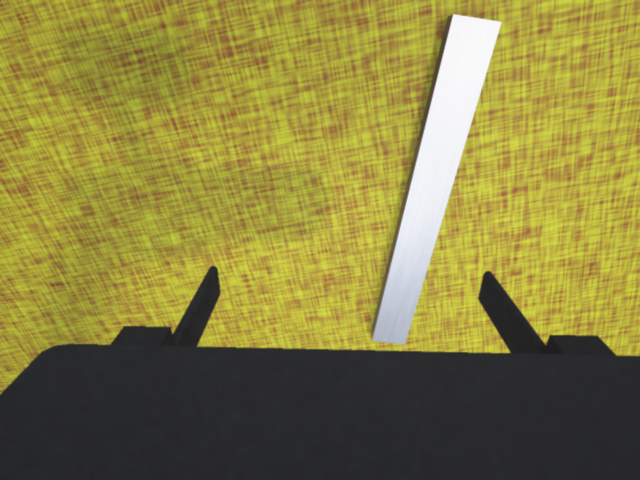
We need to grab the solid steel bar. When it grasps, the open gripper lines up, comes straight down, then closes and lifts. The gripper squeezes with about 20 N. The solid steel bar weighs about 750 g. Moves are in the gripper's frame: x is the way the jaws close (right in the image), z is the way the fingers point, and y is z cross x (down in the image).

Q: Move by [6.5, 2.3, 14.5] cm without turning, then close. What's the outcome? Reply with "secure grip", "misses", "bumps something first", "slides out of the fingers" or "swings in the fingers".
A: secure grip

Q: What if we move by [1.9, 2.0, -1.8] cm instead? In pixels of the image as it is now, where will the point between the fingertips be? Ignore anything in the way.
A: [399, 352]

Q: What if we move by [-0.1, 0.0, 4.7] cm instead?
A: [342, 233]

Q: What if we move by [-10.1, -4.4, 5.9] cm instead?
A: [144, 139]

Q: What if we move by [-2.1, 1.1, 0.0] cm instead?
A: [298, 304]

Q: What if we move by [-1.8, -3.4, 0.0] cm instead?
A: [304, 202]

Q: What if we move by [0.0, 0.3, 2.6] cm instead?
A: [346, 257]

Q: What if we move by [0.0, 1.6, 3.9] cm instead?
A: [344, 268]

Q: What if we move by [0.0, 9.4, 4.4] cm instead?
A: [339, 374]
